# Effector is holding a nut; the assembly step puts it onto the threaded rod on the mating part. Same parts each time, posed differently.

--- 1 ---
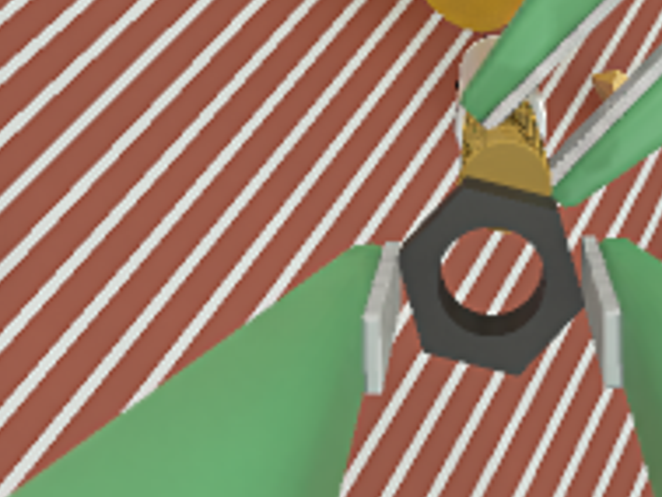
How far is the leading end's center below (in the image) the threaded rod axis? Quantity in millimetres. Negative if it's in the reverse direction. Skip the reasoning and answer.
12

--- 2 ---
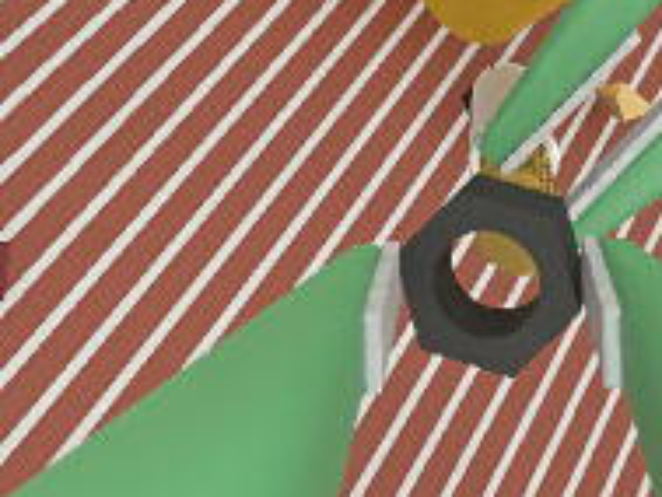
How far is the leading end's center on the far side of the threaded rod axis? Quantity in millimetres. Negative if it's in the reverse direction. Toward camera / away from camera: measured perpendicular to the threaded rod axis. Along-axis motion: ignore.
1
